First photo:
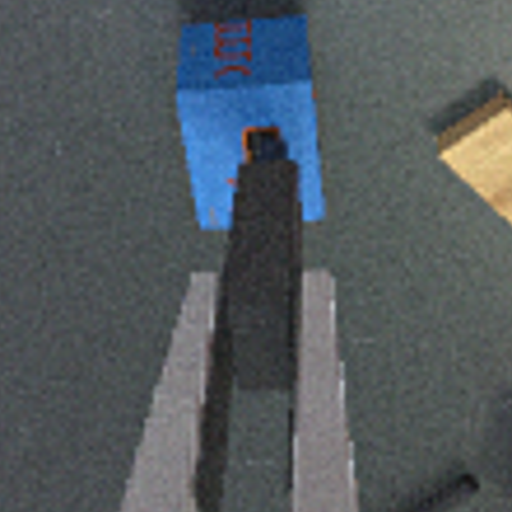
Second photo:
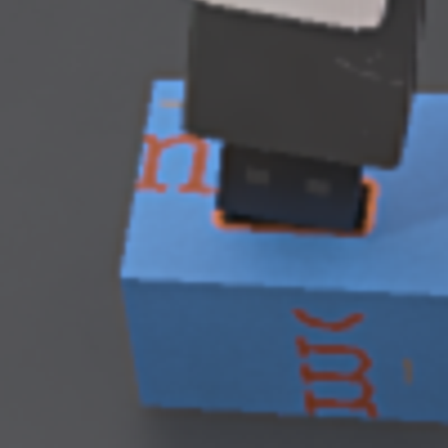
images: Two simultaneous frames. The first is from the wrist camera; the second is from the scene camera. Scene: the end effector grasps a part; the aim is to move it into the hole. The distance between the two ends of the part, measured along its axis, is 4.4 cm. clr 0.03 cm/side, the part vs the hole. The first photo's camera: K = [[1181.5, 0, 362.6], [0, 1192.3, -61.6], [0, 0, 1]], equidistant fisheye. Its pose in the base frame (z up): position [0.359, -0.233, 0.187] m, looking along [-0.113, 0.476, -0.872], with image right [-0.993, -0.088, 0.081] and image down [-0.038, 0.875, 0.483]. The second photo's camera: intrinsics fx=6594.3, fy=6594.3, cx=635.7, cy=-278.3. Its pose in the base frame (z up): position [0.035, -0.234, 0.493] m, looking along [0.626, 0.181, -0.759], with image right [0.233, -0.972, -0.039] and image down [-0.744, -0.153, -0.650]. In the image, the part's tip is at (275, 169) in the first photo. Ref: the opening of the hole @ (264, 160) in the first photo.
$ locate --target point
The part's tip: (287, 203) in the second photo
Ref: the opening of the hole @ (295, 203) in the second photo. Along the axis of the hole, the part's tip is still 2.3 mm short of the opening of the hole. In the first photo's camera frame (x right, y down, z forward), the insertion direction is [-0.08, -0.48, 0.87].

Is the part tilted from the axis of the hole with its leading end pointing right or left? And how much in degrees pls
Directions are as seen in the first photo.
4° right
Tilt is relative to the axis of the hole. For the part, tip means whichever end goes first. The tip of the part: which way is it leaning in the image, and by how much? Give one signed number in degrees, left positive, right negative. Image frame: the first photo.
-4°
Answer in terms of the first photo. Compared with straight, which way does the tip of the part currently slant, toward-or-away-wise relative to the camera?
Away from the camera
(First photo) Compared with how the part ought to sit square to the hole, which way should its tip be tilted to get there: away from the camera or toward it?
Toward it
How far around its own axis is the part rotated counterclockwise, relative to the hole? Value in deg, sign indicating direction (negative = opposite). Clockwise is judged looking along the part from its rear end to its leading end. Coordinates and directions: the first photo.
-2
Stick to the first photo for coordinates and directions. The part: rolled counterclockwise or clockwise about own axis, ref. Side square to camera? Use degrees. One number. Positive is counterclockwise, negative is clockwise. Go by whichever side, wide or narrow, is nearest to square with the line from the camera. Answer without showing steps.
7
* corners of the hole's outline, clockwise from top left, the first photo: (245, 131), (276, 128), (283, 187), (253, 190)
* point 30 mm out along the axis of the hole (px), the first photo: (268, 292)
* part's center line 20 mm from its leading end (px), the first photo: (269, 241)
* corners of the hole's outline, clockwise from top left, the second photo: (227, 176), (371, 184), (364, 231), (219, 223)
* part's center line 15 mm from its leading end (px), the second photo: (300, 92)
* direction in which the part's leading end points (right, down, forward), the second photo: [-0.11, 0.68, 0.73]
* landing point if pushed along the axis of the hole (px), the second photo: (289, 219)
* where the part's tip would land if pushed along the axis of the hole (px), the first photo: (274, 160)
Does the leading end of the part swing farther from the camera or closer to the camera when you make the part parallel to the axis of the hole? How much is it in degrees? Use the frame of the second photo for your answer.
1° farther
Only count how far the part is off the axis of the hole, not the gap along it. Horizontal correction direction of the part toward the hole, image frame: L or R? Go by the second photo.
R
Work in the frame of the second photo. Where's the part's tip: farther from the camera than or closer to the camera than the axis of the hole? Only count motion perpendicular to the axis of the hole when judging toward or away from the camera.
closer
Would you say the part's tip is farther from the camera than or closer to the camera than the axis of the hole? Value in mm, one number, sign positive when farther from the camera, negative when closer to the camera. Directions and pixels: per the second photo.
-1.5
